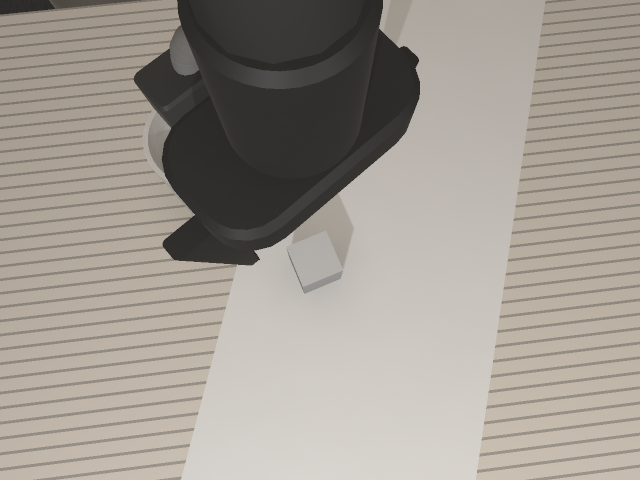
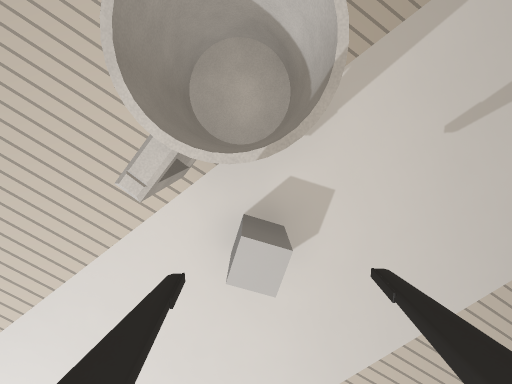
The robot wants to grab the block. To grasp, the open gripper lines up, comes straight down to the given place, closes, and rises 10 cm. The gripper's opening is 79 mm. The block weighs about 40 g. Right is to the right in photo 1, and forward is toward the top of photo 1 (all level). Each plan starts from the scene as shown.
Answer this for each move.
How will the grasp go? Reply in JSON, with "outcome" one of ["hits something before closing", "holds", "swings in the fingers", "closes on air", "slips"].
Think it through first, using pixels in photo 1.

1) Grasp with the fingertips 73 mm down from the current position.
Open fingertips: (268, 274) and (342, 210)
Their height above the table: 11 mm
Way in: clear.
The fingers overlap it by 32 mm from their tips.
They meet a corner or a slope.
That's too steep for friction to hold.
Answer: {"outcome": "slips"}

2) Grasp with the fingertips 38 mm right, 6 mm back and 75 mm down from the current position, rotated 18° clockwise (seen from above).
Open fingertips: (308, 270) and (397, 231)
Their height above the table: 8 mm
Way in: a finger hits the block at (305, 260).
Answer: {"outcome": "hits something before closing"}

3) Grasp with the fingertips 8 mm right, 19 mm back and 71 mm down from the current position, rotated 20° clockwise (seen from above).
Open fingertips: (268, 283) and (361, 246)
Their height above the table: 12 mm
Way in: clear.
The fingers overlap it by 30 mm from their tips.
Width at the pads: 31 mm
Once gripped, the pads press on it head-on.
Weight: about 40 g
Center of mass: (314, 263), 1 mm horizontally from the middle of where it's gripped
The pads can hold that.
Answer: {"outcome": "holds"}
